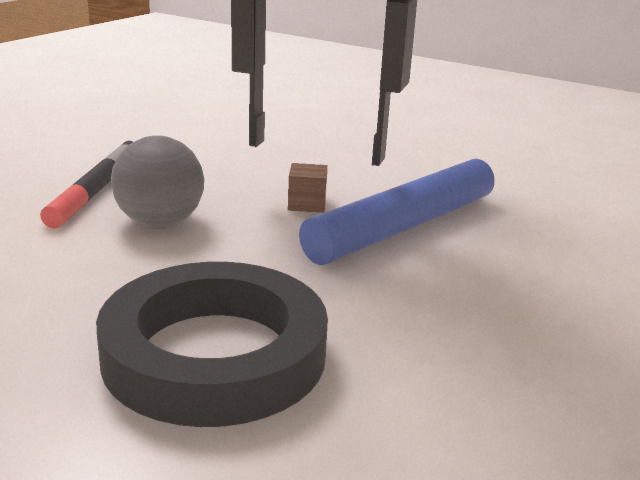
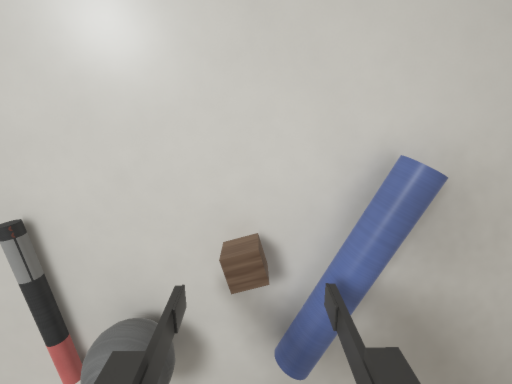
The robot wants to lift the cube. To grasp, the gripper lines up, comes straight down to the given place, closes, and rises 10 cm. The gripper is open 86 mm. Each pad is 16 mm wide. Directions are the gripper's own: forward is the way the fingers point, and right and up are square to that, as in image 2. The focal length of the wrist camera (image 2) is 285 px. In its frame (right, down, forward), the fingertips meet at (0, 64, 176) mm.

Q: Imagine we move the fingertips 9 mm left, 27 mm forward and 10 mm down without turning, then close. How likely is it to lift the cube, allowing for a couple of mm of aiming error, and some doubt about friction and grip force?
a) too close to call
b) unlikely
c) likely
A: a

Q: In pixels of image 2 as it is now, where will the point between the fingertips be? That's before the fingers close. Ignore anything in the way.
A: (243, 284)

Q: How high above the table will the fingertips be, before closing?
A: 17 mm

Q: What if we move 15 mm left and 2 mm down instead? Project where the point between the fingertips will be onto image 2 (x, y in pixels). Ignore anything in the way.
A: (230, 298)

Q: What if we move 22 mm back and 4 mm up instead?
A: (256, 313)
